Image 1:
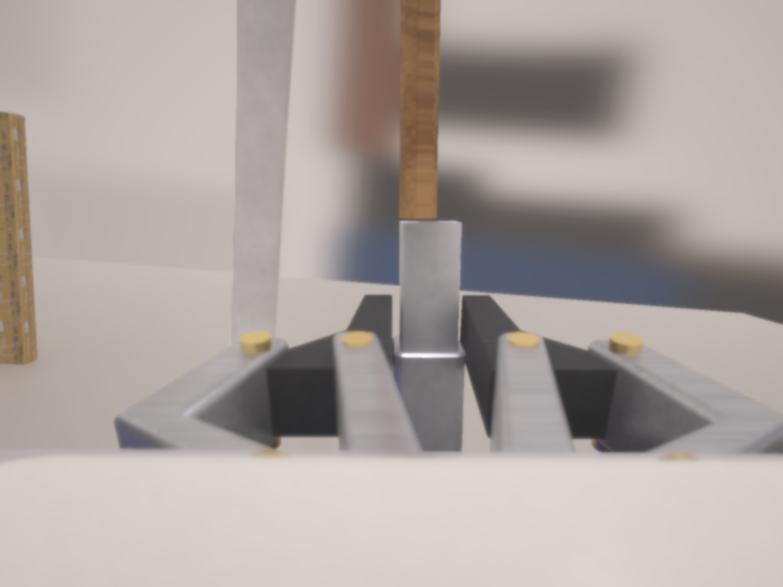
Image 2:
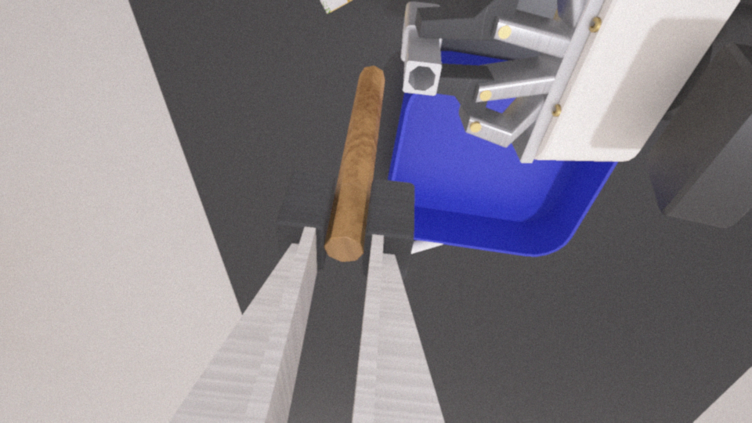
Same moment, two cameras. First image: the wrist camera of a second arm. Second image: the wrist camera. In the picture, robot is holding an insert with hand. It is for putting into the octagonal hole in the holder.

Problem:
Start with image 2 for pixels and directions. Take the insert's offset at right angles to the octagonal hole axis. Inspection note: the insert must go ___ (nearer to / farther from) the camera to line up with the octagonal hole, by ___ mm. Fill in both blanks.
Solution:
Nearer to, 0.7 mm
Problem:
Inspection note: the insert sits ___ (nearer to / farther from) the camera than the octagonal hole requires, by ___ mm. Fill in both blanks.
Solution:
Farther from, 0.7 mm
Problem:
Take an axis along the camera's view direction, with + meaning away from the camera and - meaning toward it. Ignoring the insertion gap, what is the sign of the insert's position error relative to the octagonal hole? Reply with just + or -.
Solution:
+
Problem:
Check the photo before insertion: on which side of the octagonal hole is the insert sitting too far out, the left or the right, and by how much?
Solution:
The left, 16.8 mm
